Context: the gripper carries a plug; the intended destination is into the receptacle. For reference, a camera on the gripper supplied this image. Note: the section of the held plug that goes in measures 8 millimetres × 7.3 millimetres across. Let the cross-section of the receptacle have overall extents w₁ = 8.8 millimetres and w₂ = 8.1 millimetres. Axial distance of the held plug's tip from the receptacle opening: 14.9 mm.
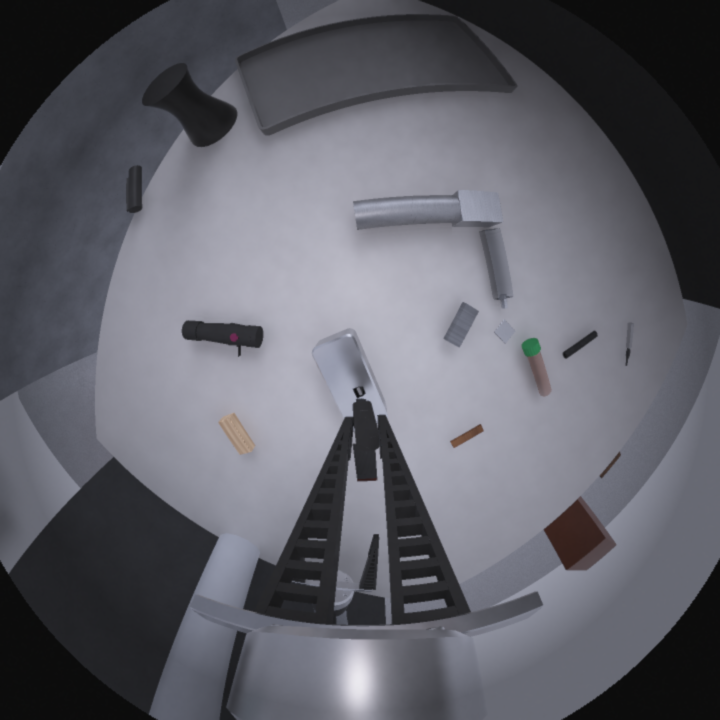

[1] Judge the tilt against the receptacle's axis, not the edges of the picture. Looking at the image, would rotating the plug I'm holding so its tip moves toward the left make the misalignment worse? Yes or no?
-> Yes

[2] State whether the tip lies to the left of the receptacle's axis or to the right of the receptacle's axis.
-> right

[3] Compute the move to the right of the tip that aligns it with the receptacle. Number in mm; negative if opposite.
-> -1.5

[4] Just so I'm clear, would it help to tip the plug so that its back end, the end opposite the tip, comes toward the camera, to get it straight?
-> No

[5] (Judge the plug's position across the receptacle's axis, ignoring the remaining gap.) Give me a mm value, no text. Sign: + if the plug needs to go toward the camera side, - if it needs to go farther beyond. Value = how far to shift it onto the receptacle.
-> 2.0

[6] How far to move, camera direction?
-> 2.0 mm toward the camera.

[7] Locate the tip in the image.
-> (361, 403)

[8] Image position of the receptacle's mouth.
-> (359, 391)

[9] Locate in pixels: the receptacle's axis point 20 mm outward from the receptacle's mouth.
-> (359, 404)

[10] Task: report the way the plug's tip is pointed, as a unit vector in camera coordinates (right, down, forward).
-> [-0.06, -0.26, 0.96]

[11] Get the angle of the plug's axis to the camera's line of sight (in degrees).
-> 25

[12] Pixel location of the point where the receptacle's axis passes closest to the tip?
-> (359, 400)

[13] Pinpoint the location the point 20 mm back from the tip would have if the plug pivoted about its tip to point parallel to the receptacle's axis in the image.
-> (361, 417)

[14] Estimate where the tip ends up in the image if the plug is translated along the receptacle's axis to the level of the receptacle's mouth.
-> (361, 394)
